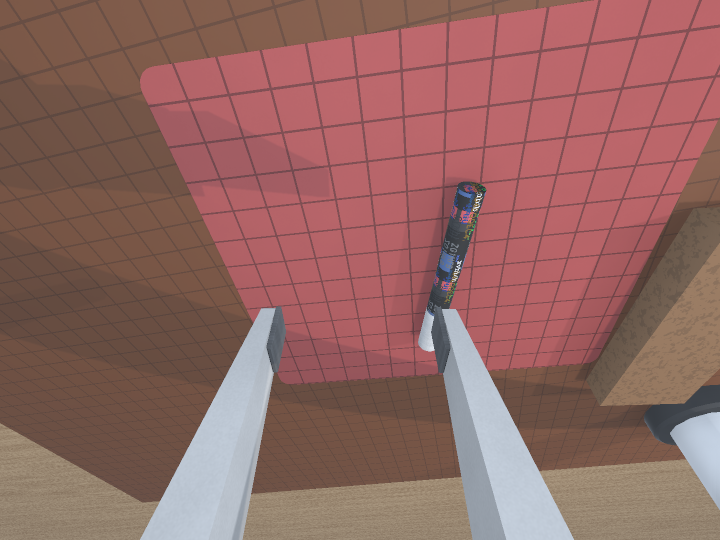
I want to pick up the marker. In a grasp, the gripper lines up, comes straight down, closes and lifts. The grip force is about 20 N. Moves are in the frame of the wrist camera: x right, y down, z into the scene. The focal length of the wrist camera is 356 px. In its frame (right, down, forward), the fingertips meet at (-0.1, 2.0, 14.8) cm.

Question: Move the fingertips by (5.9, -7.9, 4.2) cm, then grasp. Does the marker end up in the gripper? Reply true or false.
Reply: false

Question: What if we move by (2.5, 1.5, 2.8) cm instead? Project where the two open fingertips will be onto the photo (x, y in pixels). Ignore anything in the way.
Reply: (347, 341) and (472, 341)

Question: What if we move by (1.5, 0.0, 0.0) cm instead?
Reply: (319, 318) and (469, 319)

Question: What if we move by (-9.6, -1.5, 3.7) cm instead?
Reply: (114, 280) and (233, 281)

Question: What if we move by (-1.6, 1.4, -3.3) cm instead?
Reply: (214, 376) and (405, 377)

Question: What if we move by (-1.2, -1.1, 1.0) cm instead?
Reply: (261, 292) and (401, 292)

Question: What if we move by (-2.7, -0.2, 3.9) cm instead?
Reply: (249, 304) and (367, 305)

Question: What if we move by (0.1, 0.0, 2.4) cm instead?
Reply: (295, 312) and (424, 312)
